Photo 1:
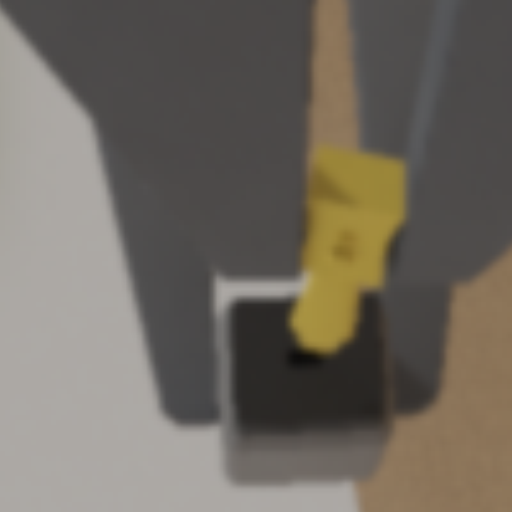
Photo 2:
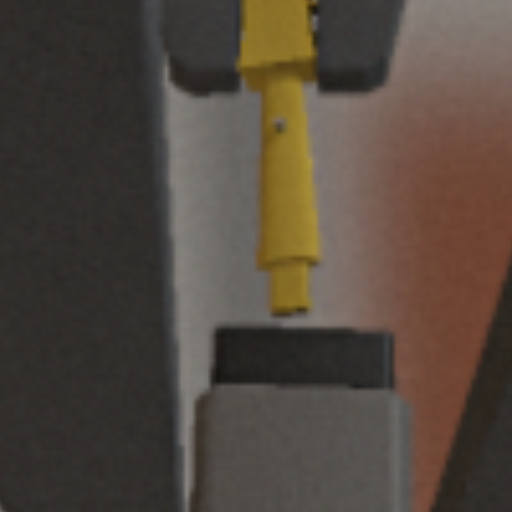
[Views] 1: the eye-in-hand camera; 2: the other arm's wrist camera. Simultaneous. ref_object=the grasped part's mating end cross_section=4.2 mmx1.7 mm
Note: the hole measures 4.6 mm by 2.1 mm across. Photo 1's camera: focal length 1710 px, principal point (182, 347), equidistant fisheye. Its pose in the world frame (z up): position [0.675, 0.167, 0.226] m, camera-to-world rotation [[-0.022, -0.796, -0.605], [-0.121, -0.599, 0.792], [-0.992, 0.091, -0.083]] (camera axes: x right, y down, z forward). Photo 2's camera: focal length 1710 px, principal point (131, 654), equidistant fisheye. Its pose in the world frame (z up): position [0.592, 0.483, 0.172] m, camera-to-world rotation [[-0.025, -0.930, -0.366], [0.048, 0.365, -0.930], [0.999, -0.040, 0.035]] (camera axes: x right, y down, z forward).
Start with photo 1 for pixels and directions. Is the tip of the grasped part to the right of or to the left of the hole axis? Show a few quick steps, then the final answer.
Tip at (318, 342), hole at (307, 357)
Gap along the axis ≈ 5.1 mm
Pushed straight in, it lands at (316, 353)
Its miss has a component of 9.4 px right
Scale that way ≈ 8.83 px/mm
Offset = 9.4 / 8.83 = 1.1 mm
Answer: right
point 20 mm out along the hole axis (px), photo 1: (313, 309)
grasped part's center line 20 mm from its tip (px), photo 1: (333, 284)
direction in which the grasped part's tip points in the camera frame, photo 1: [0.00, 0.28, 0.96]
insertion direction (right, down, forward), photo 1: [0.04, 0.25, 0.97]
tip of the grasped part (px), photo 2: (290, 312)
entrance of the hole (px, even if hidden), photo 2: (300, 360)
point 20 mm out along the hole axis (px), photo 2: (301, 190)
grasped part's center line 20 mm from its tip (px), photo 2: (284, 144)
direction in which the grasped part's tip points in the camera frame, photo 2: [-0.01, 0.97, -0.26]
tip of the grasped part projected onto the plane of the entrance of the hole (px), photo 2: (290, 358)
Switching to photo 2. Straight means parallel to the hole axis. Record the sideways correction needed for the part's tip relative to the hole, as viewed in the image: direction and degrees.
Left, 2°
